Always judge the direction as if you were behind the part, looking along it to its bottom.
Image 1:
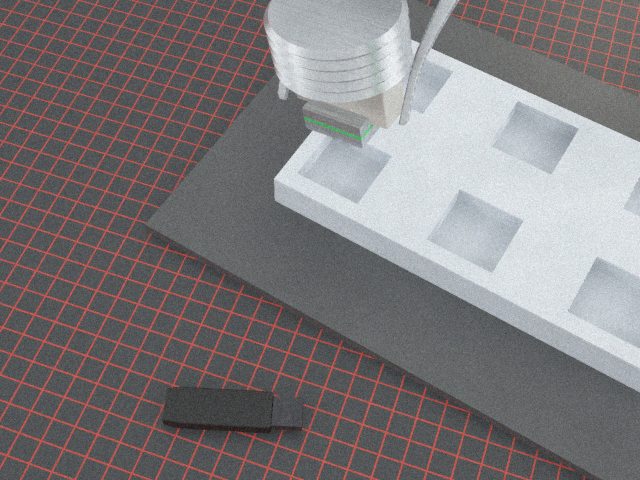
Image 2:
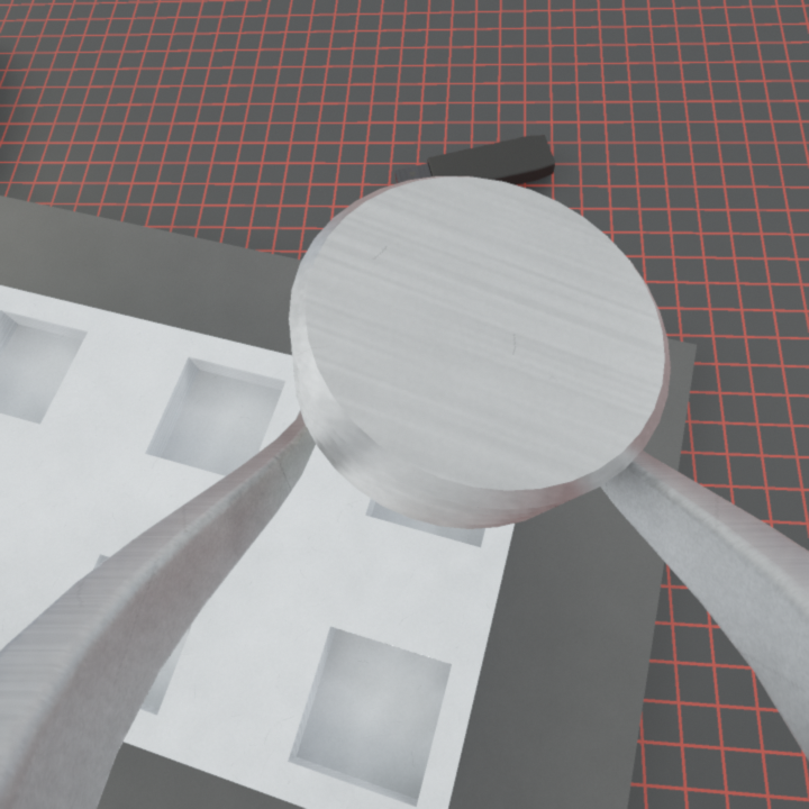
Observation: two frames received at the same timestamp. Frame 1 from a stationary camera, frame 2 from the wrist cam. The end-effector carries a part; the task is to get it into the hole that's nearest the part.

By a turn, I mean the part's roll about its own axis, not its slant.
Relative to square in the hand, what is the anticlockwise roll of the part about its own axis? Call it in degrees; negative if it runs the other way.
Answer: -19
